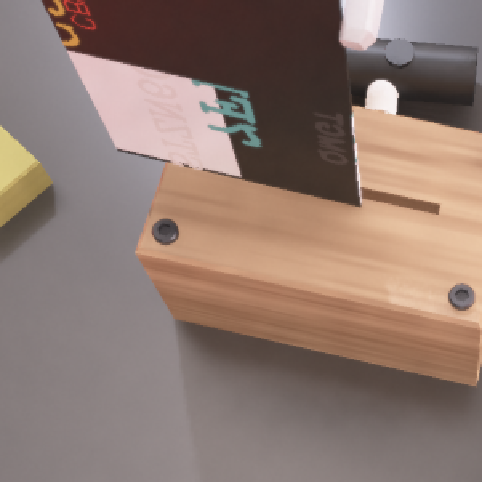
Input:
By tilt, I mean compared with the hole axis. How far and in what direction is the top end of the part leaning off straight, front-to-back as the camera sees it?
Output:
2° toward the camera
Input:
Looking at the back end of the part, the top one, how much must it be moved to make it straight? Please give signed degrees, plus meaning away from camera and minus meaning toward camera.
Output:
+2°
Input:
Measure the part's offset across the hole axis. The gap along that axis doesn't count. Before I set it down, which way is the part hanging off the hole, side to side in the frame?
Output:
Left
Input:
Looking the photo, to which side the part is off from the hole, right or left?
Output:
Left
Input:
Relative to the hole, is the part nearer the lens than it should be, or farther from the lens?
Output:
Farther
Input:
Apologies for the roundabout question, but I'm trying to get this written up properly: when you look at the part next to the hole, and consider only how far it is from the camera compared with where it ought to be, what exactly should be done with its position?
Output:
Move it closer to the camera
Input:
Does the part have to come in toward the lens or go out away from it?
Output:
in
